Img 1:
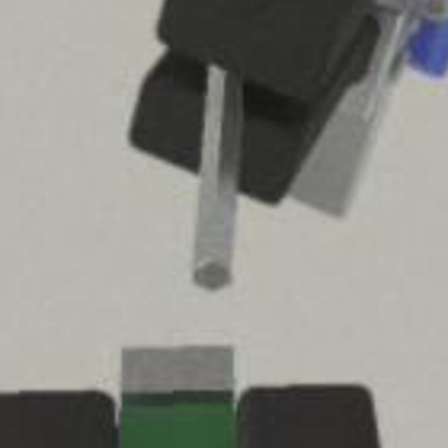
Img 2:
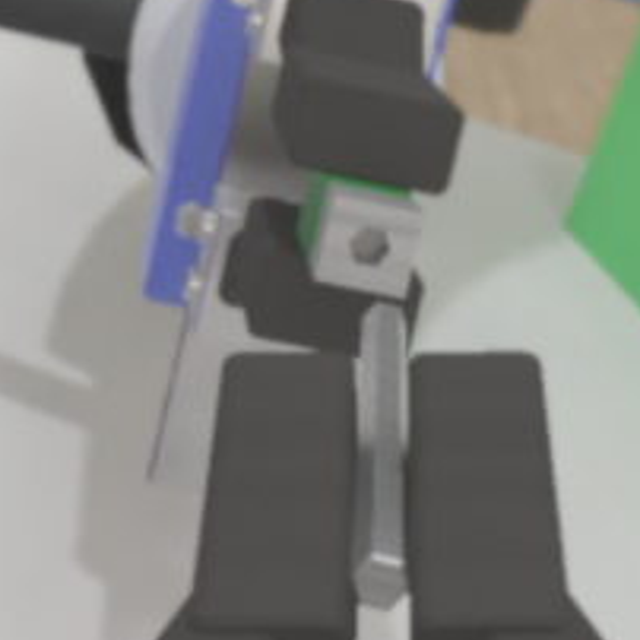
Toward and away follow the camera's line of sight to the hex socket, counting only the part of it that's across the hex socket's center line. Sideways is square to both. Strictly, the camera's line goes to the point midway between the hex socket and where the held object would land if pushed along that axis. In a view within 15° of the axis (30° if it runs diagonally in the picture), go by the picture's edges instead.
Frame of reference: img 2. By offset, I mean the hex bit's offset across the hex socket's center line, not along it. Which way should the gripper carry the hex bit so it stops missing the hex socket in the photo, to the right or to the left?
It should carry it to the right.
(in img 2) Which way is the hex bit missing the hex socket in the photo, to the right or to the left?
It's missing it to the left.
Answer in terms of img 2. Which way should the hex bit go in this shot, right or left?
It should go right.
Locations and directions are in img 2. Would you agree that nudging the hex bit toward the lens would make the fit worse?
No
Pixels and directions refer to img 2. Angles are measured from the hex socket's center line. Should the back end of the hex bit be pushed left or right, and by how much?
Right, 8°
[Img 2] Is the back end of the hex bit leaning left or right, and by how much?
Left, 8°
